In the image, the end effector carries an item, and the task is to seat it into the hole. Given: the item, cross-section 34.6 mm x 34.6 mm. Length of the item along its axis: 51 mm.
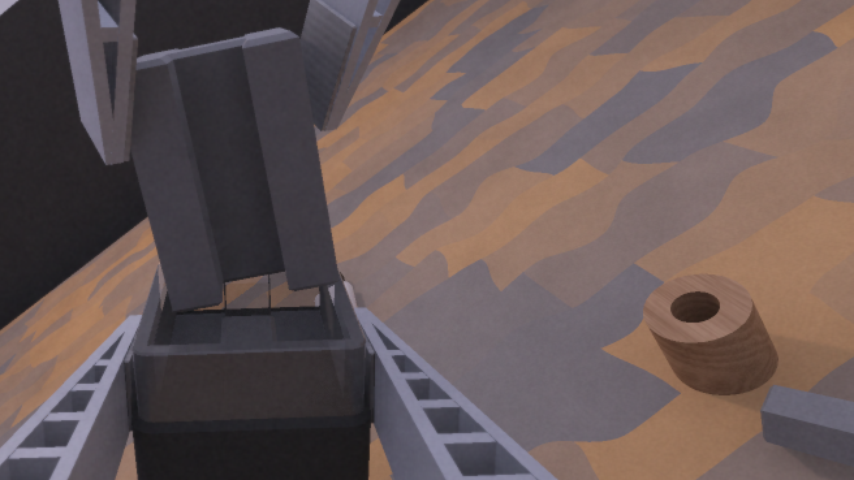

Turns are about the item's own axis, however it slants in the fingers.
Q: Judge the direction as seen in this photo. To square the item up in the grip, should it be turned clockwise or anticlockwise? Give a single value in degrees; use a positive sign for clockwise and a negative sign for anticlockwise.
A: -30
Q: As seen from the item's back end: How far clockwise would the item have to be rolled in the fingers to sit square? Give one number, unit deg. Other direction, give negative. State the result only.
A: -30
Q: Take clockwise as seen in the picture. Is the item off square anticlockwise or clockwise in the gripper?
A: clockwise
